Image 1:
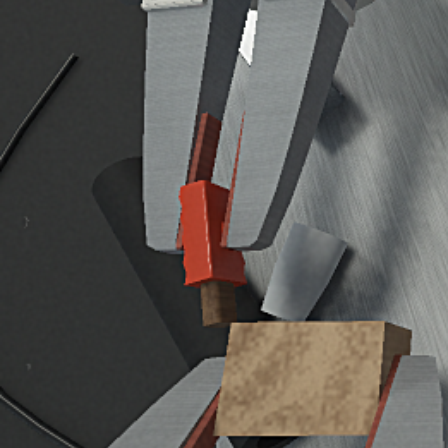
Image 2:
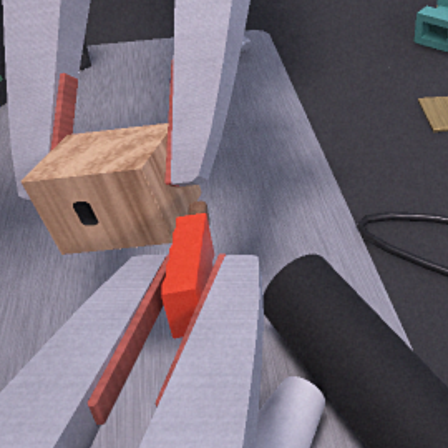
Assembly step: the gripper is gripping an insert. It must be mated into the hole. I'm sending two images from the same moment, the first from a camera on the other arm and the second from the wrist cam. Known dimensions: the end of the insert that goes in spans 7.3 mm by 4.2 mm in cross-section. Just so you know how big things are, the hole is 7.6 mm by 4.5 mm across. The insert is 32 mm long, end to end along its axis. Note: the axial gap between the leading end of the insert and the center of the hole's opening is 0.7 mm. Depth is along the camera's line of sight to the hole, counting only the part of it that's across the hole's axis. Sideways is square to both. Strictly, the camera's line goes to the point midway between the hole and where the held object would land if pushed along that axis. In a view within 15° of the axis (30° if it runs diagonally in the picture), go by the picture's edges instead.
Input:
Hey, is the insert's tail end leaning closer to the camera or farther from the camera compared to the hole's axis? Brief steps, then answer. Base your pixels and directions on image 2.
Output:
Tip at (199, 212)
30 mm back along its center line: (184, 306)
If it were straight, that would be at (147, 314)
The difference has a component of 19.3 px closer to the camera
At about 3.62 px/mm, that's 19.3 / 3.62 = 5.3 mm
Its tail end leans asin(5.3 / 30) = 10° that way, so its tip points farther from the camera
So: closer
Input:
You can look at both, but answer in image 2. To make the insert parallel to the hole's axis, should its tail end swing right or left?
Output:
left
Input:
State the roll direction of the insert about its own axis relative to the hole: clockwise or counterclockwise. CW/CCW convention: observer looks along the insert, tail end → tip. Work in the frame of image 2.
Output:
clockwise
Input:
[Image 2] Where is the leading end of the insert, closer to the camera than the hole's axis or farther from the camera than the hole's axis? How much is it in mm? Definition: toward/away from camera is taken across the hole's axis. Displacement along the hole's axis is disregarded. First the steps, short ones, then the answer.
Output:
Image 2: tip at (199, 212), hole at (85, 213)
Image 1: tip at (220, 325), hole at (344, 326)
Let g be the gap along the axis, d the offset away from image 2's camera, and s the offset to the right in image 2
s ≈ 22.3 mm
In image 2 it looks -12.3 mm out along the axis: 0.75 g + 0.66 d - 0.06 s = -12.3
In image 1 it looks -0.2 mm out along the axis: 1.0 g - 0.04 d - 0.07 s = -0.2
Solving: g = 0.7 mm, d = -17.4 mm
So: 17.4 mm closer
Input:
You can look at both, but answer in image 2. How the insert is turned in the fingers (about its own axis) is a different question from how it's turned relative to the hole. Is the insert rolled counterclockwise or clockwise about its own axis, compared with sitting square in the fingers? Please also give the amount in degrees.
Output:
0 degrees
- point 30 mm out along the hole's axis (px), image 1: (358, 192)
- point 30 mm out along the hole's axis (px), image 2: (6, 314)
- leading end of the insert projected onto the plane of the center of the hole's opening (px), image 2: (200, 211)
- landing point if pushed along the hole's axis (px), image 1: (220, 328)
